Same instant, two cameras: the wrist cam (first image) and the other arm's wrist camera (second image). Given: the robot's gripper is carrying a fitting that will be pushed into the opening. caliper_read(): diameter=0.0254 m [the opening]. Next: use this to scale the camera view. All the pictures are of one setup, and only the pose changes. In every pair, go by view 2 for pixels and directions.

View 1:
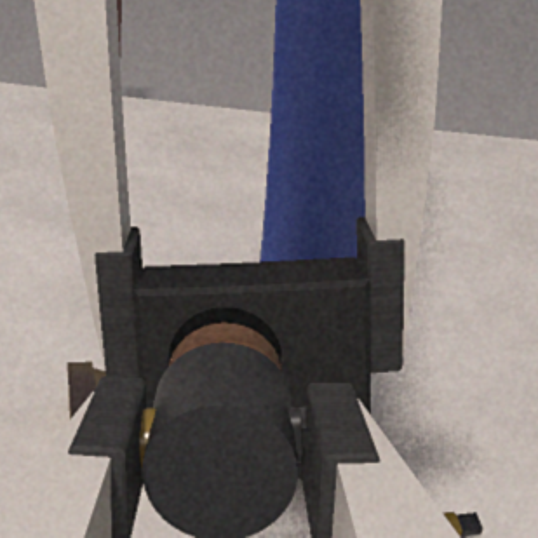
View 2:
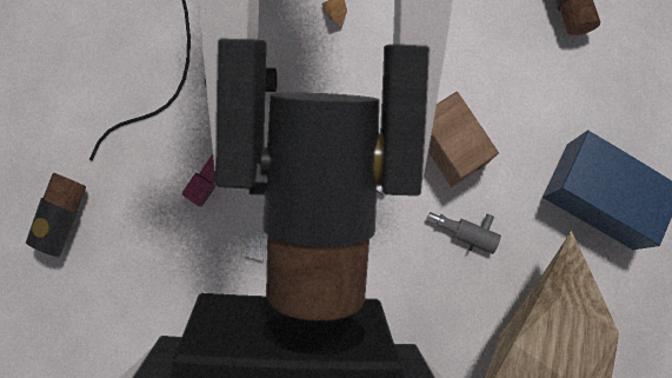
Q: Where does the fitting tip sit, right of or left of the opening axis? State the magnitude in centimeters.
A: left, 0.01 cm

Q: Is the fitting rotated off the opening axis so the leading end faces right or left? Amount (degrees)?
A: 0 deg

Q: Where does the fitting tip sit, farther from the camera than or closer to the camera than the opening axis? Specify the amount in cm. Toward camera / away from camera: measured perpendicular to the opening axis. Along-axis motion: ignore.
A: farther, 0.05 cm

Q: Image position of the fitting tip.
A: (315, 300)

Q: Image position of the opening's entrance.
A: (314, 330)

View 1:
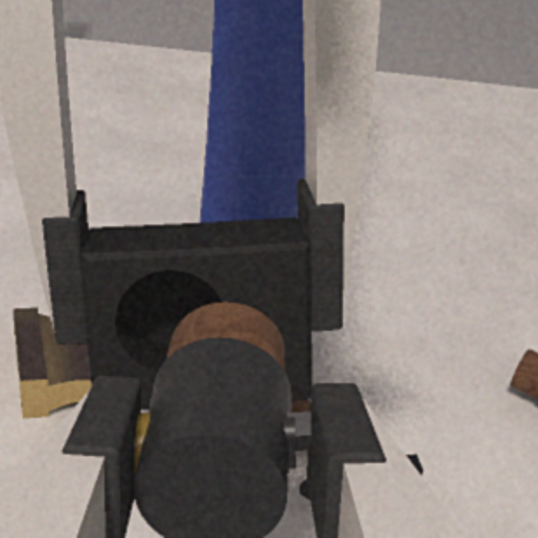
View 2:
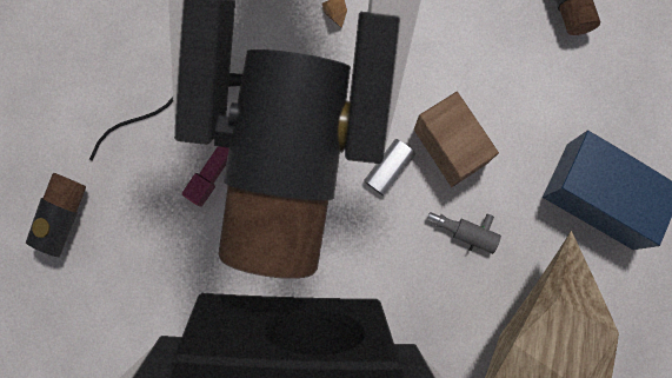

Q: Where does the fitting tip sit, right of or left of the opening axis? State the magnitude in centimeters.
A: left, 1.20 cm

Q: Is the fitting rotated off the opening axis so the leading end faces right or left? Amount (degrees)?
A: left, 7 deg

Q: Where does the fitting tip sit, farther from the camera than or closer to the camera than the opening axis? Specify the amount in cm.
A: farther, 0.07 cm

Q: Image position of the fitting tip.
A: (267, 264)

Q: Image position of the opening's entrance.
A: (314, 330)

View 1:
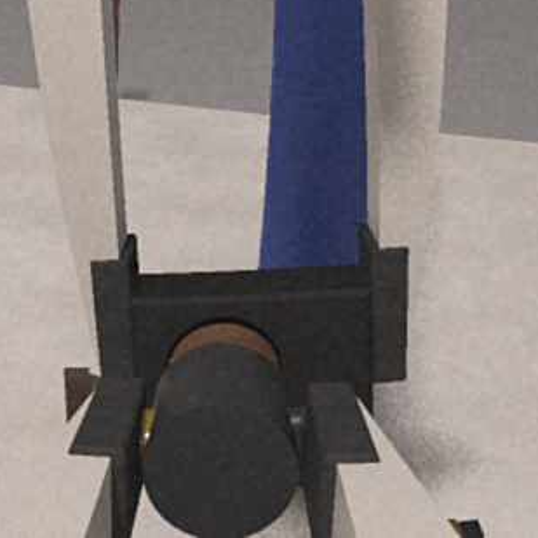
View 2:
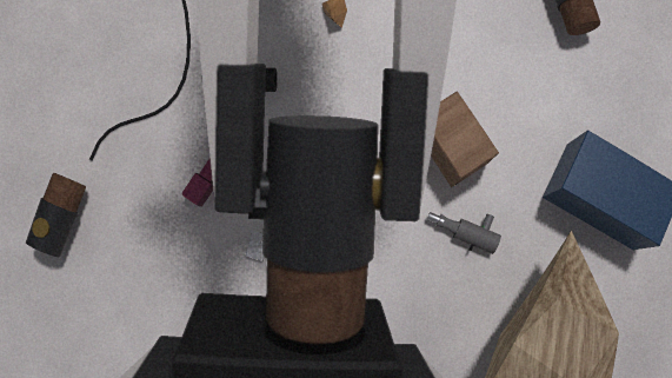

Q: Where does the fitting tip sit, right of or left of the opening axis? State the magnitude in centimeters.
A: 0.00 cm

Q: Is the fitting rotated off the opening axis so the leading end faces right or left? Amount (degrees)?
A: 0 deg

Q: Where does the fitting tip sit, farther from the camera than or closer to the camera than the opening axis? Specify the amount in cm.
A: 0.00 cm

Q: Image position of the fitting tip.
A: (314, 322)

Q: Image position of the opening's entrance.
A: (314, 330)

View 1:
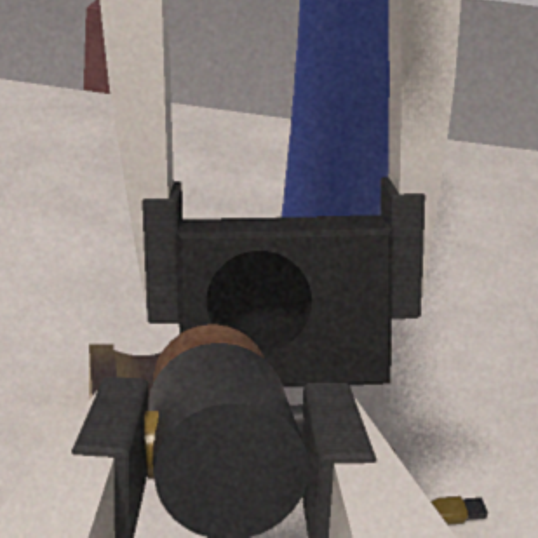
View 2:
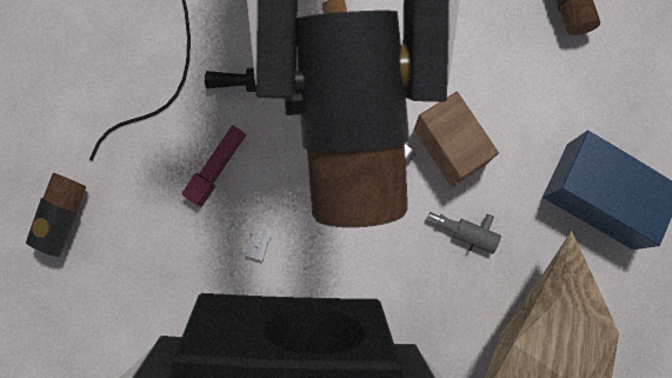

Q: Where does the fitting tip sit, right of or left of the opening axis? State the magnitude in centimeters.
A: right, 0.98 cm

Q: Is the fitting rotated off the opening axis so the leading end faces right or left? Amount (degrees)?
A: right, 6 deg

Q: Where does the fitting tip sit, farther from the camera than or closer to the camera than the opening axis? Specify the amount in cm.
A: farther, 1.08 cm

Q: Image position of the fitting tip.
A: (360, 214)

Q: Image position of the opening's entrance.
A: (314, 330)

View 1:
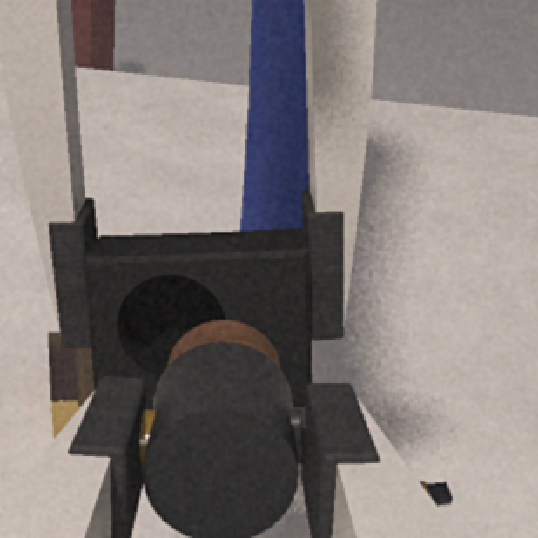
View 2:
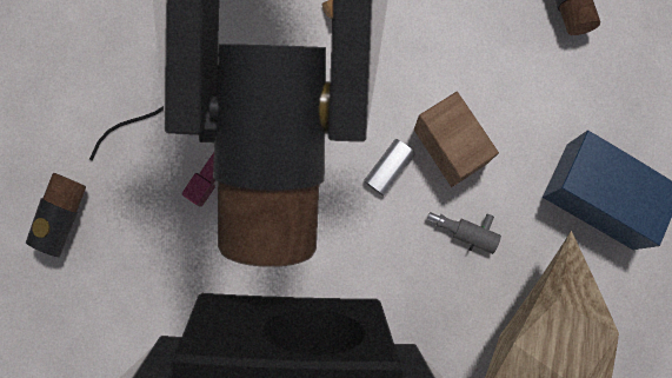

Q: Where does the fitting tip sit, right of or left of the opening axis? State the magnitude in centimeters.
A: left, 1.23 cm

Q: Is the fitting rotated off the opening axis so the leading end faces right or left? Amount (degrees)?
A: 0 deg

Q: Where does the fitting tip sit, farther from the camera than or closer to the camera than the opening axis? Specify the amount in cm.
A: farther, 0.44 cm

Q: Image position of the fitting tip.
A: (267, 250)

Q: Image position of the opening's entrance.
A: (314, 330)
